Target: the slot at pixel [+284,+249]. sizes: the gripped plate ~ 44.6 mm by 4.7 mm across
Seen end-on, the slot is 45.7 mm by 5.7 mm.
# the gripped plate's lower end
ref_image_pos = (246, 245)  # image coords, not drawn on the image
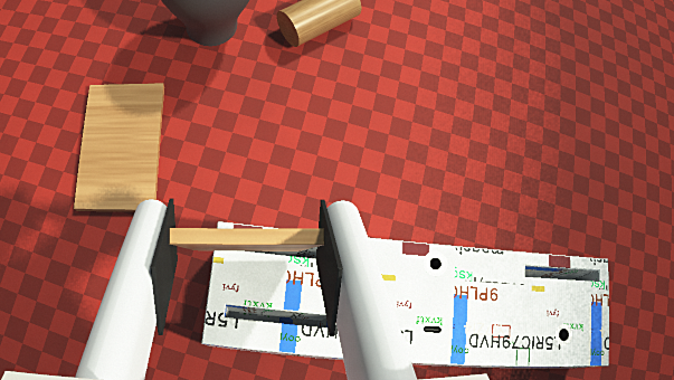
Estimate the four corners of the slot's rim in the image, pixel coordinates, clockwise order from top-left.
(234, 237), (335, 248), (334, 260), (232, 249)
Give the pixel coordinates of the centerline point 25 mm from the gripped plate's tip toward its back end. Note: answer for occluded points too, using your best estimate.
(246, 243)
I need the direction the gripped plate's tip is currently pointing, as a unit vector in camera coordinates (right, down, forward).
[0.00, 0.14, 0.99]
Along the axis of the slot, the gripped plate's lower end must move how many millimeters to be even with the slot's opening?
Hard to tell when looking along the axis: roughly 0 to 18 mm. A side view would settle it.
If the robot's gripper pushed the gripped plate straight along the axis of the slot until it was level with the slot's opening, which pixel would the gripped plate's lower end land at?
(247, 250)
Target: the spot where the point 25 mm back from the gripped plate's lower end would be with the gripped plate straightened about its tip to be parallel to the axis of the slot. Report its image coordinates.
(246, 231)
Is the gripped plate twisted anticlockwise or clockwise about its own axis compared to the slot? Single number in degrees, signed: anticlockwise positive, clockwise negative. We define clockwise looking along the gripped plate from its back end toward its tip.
6
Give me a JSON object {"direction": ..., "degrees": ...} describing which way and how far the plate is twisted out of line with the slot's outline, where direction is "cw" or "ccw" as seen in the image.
{"direction": "ccw", "degrees": 6}
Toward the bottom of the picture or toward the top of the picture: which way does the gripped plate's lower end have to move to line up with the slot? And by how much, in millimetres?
up, 0.7 mm
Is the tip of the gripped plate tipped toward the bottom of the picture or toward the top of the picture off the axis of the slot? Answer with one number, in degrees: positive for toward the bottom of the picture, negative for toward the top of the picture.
-11
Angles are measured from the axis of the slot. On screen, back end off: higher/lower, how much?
Lower, 11°
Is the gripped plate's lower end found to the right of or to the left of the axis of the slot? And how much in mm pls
left, 16.6 mm
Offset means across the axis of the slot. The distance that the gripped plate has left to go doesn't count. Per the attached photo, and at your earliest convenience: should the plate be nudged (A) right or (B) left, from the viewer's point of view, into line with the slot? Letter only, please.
A
